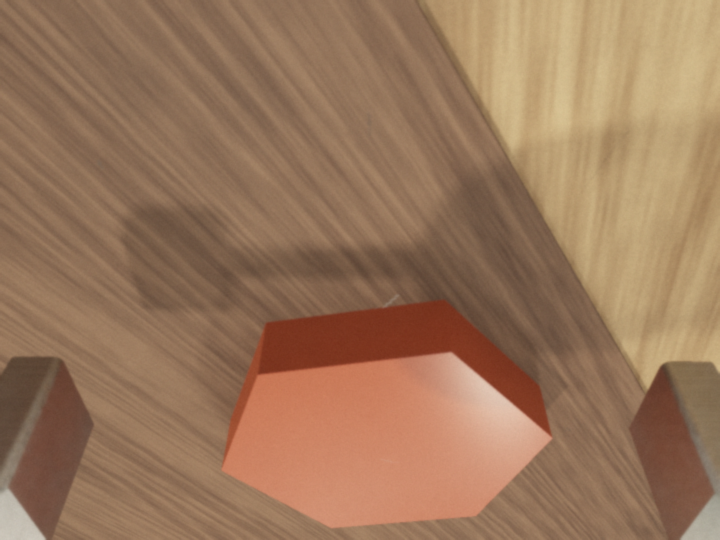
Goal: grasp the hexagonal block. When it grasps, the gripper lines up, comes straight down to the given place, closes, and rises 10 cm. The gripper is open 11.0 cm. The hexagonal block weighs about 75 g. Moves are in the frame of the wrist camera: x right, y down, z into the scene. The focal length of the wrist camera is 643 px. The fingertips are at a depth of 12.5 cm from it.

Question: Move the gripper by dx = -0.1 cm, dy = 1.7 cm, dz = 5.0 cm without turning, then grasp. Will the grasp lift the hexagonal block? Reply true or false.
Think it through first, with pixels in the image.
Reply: Open fingertips: (156, 421) and (559, 424)
Their height above the table: 0.7 cm
Way in: clear.
The fingers overlap it by 0.9 cm from their tips.
Width at the pads: 8.5 cm
Once gripped, the pads press on it about 10° from head-on.
Weight: about 75 g
Center of mass: (380, 428), 0.2 cm horizontally from the middle of where it's gripped
The pads can hold that.
Answer: true

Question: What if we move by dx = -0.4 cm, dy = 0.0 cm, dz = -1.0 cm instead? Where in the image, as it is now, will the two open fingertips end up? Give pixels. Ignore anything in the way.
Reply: (32, 405) and (647, 410)

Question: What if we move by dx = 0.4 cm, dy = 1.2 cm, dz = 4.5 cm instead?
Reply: (167, 406) and (581, 410)

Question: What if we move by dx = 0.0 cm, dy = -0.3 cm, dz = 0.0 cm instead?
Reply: (79, 377) and (643, 381)

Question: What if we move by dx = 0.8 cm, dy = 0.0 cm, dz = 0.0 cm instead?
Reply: (122, 394) and (686, 398)

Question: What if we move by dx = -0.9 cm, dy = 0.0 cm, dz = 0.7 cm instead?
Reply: (51, 387) and (584, 391)

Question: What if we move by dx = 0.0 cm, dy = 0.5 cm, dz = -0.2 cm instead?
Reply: (75, 420) and (648, 424)
